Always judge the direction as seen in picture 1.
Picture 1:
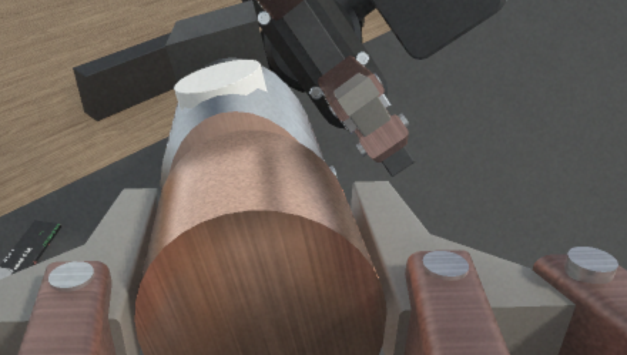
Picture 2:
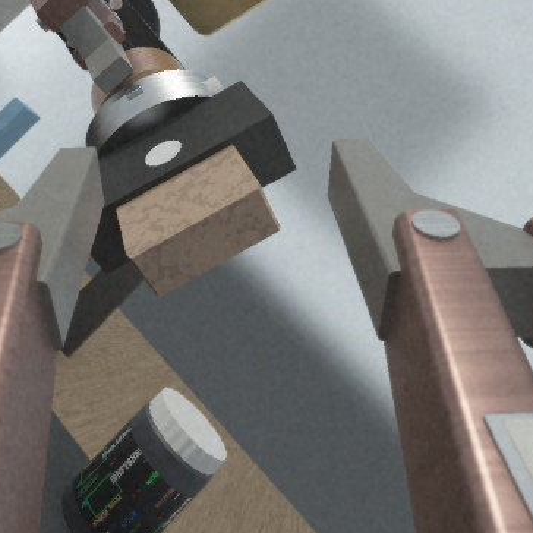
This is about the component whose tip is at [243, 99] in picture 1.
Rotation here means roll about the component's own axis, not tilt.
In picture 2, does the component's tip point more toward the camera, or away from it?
toward
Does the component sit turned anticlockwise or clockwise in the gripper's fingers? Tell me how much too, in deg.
anticlockwise, 13 degrees
